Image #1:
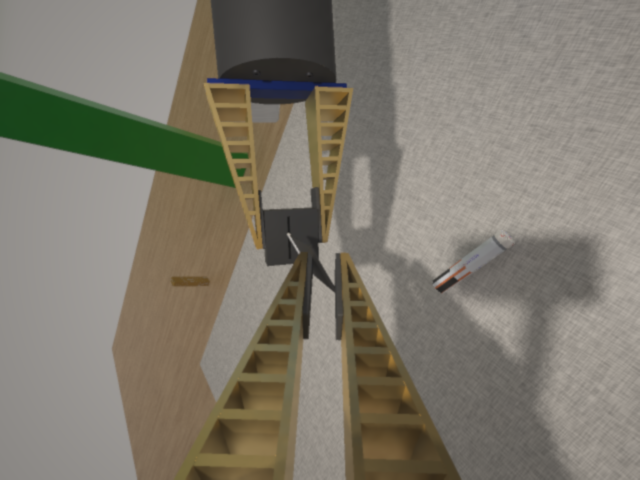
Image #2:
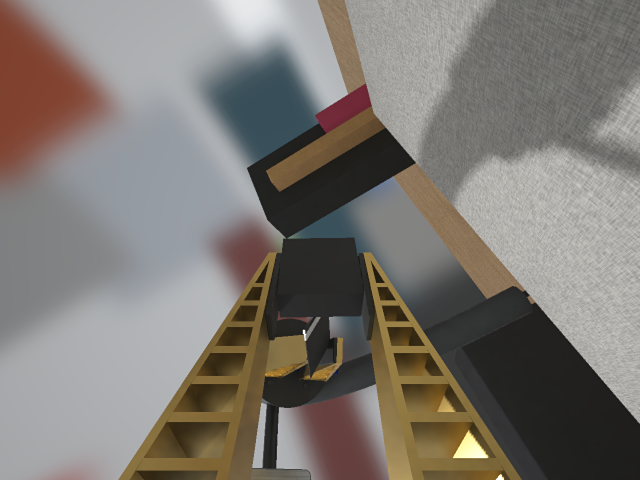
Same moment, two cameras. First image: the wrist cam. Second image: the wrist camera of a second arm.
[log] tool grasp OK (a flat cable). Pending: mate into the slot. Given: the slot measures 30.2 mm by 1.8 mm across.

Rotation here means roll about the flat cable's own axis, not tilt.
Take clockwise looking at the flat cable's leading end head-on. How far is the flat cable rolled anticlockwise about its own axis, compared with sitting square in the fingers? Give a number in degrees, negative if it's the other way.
-31
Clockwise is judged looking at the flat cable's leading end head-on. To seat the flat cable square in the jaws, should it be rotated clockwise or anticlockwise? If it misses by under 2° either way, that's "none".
anticlockwise
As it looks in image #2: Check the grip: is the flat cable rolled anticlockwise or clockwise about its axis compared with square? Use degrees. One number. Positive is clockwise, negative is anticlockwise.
31
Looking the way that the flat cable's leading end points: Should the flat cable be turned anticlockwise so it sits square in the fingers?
no
